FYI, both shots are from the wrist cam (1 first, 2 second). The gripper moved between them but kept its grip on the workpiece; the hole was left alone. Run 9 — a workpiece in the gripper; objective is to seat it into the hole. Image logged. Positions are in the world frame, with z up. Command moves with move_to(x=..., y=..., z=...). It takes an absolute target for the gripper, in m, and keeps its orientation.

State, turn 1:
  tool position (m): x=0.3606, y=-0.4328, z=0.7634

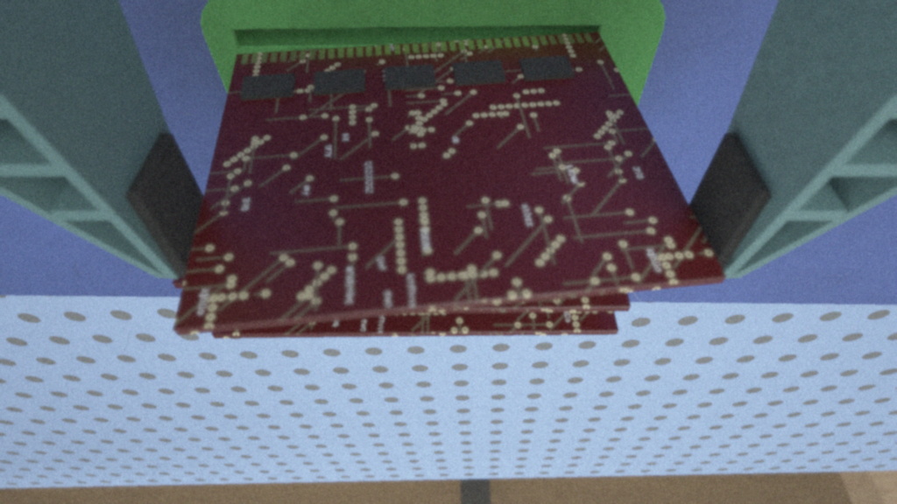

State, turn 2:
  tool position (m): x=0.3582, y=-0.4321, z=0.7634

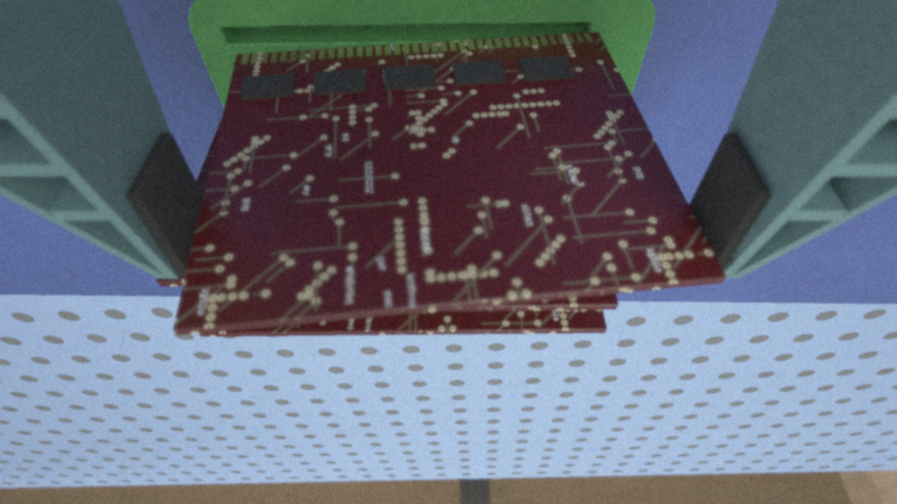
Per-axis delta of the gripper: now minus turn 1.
x=-0.0024, y=0.0007, z=0.0000
